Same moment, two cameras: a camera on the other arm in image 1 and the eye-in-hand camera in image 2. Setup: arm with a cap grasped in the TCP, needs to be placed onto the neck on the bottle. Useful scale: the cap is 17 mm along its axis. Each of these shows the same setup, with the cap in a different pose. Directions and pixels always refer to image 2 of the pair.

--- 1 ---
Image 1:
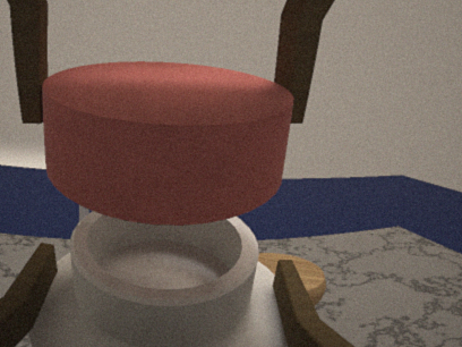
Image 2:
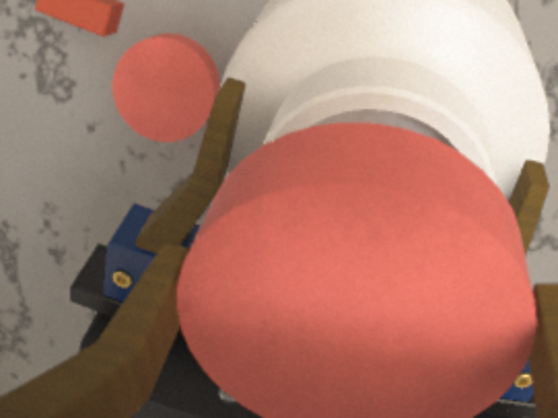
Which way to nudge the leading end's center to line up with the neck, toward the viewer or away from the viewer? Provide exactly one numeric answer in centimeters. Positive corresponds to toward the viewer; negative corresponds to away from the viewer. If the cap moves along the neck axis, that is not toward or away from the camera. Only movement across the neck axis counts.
-0.04
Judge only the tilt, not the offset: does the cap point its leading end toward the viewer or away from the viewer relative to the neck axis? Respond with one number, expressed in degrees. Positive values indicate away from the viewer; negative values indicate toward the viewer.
0
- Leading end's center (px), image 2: (362, 261)

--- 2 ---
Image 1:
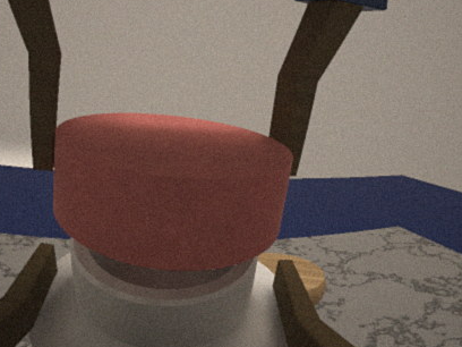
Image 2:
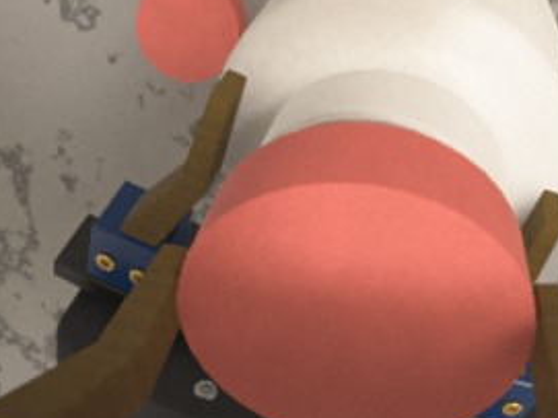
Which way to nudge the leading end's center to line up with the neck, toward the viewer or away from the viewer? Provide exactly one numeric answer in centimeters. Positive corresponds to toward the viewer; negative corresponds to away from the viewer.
0.06
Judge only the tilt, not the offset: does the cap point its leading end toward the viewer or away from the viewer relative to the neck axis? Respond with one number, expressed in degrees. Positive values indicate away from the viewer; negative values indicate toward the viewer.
7
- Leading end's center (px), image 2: (362, 261)

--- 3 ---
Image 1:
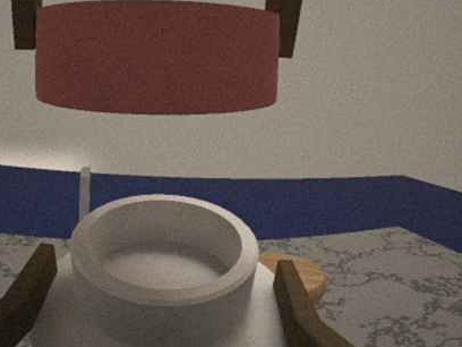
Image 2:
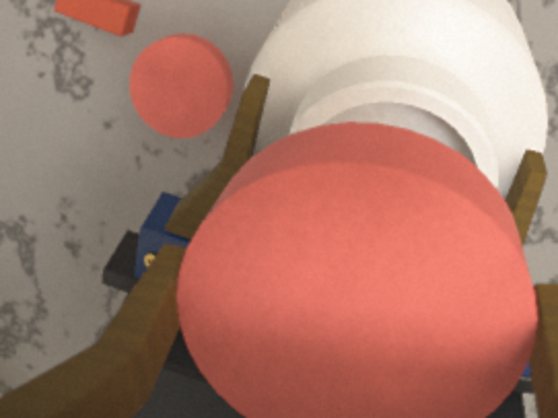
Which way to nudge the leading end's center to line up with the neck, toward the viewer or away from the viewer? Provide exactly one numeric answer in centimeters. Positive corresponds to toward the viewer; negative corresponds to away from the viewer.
-0.36
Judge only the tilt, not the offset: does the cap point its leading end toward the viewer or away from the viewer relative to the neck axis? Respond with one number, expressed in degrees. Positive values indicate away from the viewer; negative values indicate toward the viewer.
9
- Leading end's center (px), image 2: (363, 269)
